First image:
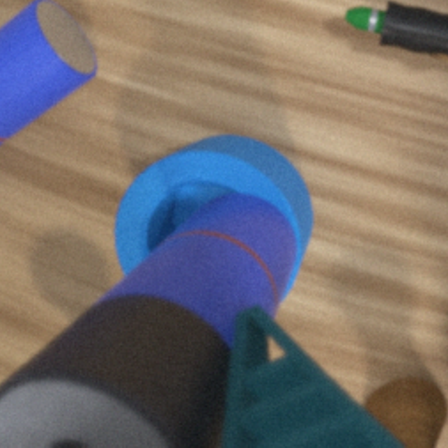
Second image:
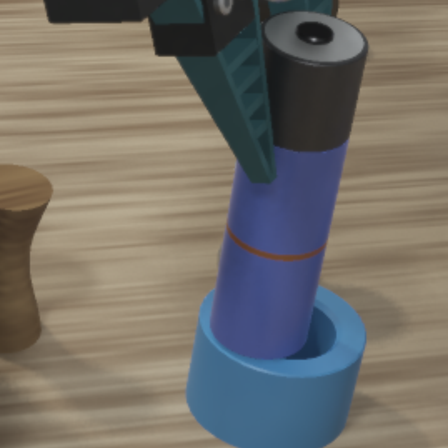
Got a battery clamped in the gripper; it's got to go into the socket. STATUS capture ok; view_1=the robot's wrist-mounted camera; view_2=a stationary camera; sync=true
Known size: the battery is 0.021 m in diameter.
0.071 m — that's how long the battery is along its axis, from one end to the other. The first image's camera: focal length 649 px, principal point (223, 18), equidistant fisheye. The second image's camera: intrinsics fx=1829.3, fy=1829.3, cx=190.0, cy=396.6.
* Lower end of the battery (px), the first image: (240, 247)
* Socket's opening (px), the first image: (203, 245)
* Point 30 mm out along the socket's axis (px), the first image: (148, 305)
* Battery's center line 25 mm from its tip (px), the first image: (207, 296)
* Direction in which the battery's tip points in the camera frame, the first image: [0.22, 0.04, 0.97]
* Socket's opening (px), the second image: (283, 322)
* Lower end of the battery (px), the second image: (258, 329)
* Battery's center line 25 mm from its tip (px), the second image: (276, 232)
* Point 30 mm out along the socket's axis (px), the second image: (308, 205)
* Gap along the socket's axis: 0.7 mm
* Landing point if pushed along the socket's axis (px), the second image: (257, 332)
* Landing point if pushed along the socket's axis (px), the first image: (241, 246)
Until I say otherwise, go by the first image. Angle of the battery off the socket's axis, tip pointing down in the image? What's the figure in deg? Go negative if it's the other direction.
0
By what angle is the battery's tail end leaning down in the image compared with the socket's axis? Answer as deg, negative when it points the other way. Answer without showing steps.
0
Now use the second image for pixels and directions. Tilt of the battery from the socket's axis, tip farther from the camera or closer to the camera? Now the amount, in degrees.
1° farther
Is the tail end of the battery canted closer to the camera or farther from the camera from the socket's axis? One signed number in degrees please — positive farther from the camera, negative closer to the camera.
-1
